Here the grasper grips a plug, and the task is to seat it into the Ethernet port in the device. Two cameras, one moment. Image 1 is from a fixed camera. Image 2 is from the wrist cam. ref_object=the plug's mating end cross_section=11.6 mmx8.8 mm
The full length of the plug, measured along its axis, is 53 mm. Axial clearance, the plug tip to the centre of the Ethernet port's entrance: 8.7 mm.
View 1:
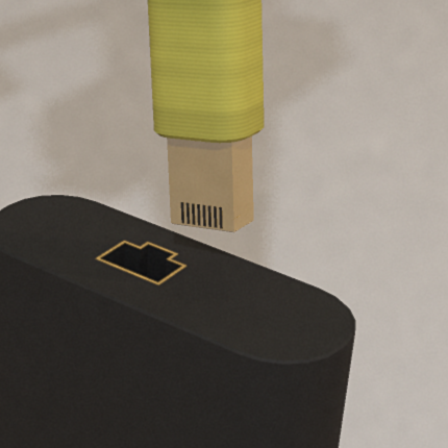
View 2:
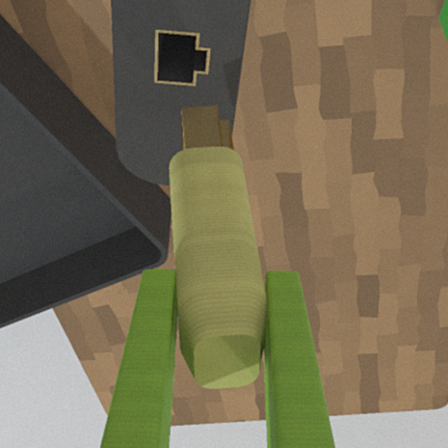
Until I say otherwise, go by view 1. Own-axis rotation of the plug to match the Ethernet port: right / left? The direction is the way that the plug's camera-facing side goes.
left
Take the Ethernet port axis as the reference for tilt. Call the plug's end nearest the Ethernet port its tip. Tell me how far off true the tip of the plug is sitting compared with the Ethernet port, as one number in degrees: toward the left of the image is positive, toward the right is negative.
-6°
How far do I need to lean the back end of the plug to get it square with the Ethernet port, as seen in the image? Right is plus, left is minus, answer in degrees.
6°
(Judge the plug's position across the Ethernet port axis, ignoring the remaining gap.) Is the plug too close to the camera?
Yes.
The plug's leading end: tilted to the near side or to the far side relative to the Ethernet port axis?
near side
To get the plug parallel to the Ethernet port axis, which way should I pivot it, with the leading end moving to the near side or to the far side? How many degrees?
11° to the far side
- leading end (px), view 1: [212, 222]
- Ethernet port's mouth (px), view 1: [141, 262]
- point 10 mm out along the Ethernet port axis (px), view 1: [143, 208]
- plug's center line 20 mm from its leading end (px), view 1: [208, 100]
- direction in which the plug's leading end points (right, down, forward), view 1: [0.05, 0.94, 0.35]
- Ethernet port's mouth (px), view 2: [176, 58]
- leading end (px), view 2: [199, 130]
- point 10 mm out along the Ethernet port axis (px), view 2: [172, 96]
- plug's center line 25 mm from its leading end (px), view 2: [210, 221]
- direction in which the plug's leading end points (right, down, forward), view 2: [-0.10, -0.63, 0.77]
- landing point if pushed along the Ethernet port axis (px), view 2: [201, 98]
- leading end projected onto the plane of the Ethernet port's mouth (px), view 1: [208, 269]
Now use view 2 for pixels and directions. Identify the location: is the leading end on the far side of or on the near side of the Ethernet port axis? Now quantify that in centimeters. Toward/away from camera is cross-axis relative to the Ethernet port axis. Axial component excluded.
0.98 cm to the far side
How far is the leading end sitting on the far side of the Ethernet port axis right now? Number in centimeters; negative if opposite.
+0.98
